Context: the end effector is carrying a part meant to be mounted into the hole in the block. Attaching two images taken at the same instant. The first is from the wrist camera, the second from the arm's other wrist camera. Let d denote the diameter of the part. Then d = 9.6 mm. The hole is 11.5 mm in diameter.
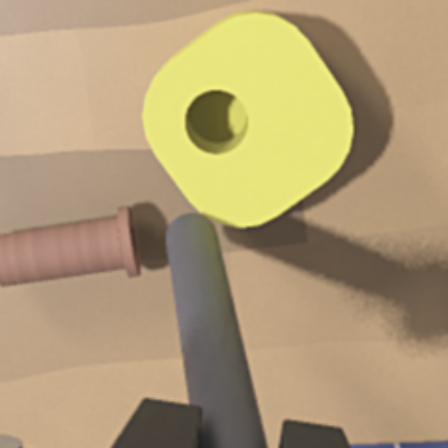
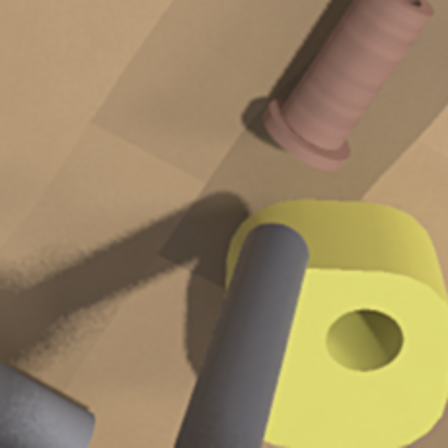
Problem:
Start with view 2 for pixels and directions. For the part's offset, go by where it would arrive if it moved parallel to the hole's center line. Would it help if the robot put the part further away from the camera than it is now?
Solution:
Yes

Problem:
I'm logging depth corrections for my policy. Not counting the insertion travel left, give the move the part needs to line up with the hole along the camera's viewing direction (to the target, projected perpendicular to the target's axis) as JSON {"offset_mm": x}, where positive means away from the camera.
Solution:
{"offset_mm": 18.0}

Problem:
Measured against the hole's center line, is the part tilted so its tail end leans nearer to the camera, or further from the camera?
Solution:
nearer

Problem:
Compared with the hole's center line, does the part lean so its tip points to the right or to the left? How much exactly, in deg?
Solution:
11° right

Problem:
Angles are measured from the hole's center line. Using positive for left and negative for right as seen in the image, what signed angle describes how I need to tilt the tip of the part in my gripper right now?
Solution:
11°

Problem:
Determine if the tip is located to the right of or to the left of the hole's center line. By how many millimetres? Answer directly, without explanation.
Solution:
11.2 mm left

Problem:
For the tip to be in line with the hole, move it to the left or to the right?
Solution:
right

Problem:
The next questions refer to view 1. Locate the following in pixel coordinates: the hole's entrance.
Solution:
(216,122)

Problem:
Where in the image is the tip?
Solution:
(191,237)

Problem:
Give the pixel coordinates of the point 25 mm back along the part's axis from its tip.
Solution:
(202,295)

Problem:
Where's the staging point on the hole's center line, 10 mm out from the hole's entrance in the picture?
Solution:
(215,129)

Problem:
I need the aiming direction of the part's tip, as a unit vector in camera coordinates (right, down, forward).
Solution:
[-0.10, -0.50, 0.86]

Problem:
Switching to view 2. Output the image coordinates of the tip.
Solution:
(275,251)

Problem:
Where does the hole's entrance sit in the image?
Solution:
(364,340)

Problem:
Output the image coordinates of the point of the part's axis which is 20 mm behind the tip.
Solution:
(250,336)

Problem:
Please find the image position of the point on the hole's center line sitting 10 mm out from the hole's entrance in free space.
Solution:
(372,386)

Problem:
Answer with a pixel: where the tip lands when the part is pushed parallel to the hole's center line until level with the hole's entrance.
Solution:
(275,247)

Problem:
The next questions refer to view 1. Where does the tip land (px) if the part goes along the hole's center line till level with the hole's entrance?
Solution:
(191,235)

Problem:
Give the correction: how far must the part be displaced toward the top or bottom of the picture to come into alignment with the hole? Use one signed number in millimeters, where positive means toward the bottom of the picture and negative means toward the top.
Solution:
-20.7 mm

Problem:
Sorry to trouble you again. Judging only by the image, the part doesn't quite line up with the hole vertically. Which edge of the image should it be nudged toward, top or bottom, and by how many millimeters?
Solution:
Top, 20.7 mm
